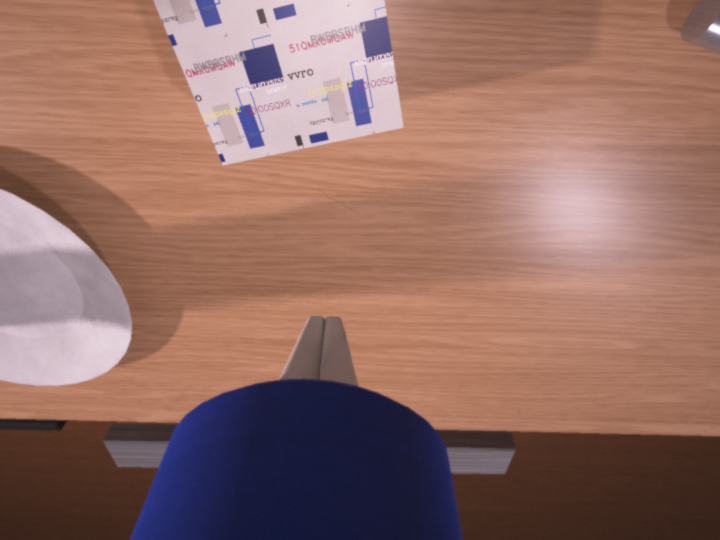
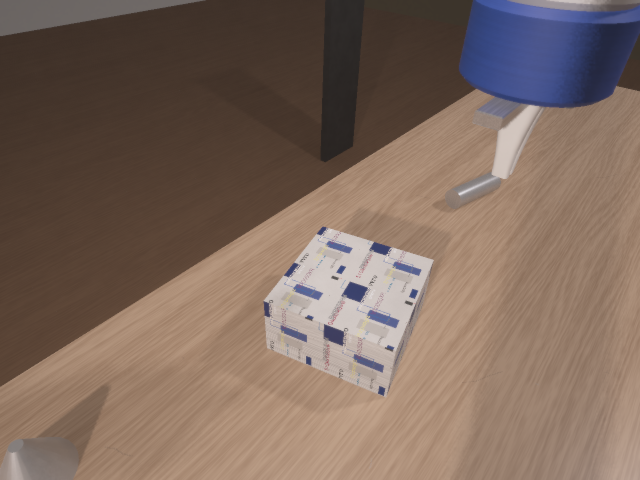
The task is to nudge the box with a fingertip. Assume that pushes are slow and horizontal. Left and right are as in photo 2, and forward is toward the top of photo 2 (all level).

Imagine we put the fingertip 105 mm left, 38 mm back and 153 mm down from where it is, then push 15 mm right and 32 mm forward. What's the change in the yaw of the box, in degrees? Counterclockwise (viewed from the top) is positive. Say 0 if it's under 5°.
0
